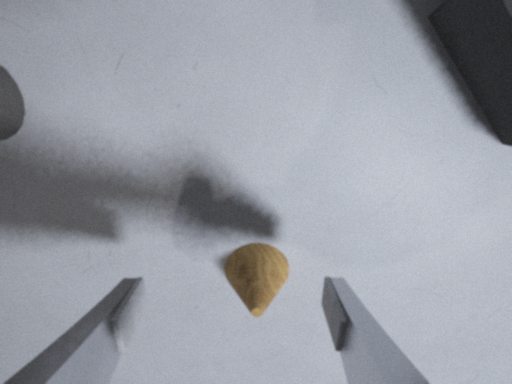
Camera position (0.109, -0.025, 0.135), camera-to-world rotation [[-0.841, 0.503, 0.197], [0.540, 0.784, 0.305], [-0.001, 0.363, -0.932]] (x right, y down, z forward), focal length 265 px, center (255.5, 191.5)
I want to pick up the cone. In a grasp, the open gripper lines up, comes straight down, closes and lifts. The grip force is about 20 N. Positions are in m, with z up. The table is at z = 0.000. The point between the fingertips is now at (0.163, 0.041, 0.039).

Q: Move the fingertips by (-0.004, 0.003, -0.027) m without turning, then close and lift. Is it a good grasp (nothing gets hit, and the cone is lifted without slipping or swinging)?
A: No

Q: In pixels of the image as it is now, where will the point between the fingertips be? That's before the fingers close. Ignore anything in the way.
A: (247, 256)
